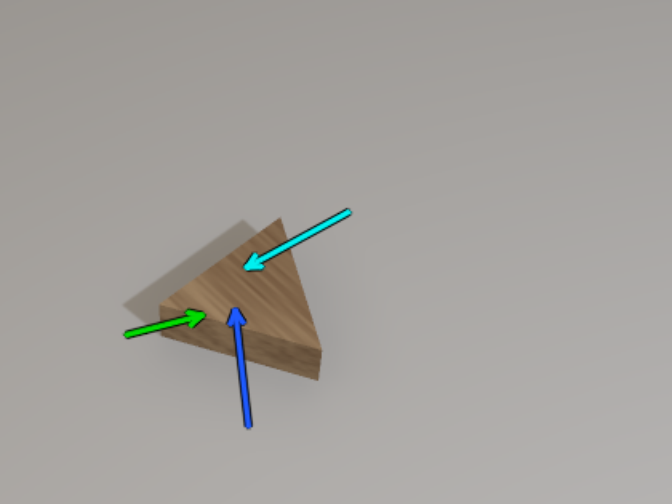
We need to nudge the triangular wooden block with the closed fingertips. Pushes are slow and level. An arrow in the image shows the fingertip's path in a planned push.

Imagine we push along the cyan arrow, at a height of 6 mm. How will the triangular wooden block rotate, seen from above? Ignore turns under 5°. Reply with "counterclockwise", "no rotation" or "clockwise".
counterclockwise
